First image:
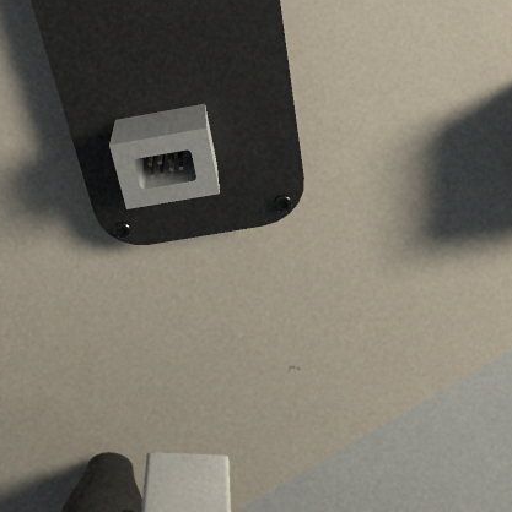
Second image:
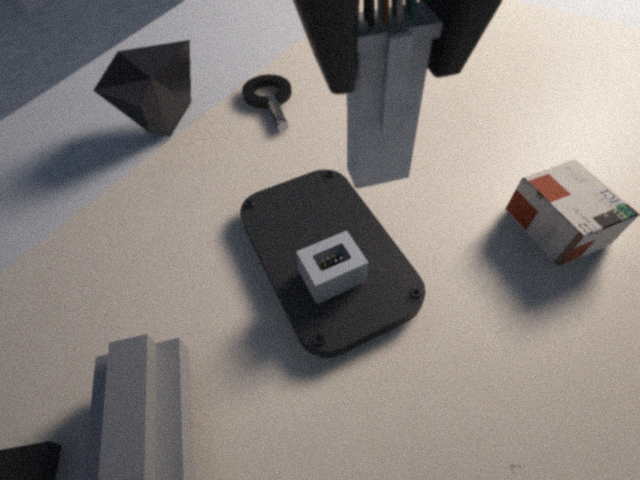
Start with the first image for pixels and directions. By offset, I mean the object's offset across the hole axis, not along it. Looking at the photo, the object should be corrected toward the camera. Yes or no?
Yes
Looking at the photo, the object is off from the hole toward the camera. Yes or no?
No
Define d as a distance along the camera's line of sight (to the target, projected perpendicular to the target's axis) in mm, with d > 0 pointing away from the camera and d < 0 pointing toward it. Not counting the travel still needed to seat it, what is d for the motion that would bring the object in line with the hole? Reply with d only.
-18
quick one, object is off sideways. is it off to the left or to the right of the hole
to the right
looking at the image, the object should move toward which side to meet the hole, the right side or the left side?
the left side
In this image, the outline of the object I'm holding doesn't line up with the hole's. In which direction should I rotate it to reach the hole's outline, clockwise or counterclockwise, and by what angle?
Counterclockwise, 12°.
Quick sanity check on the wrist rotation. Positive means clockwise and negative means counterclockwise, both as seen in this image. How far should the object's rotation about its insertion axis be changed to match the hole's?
-12°
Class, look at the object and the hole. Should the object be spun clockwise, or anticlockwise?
anticlockwise
